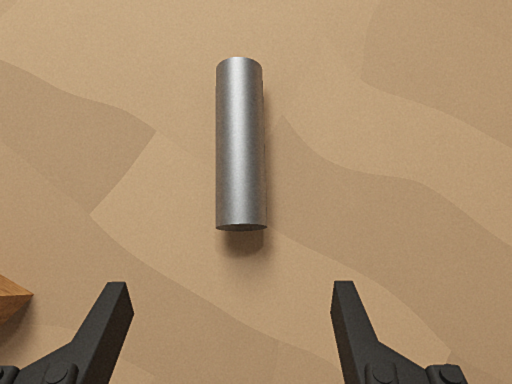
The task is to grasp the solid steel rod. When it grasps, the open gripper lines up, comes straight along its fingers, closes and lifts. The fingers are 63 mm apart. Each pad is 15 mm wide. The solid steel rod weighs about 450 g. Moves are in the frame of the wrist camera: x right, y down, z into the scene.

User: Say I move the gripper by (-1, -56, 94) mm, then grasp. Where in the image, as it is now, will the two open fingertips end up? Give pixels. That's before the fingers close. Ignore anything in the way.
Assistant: (184, 152) and (295, 151)

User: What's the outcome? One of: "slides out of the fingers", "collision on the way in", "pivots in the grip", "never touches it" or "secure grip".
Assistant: secure grip
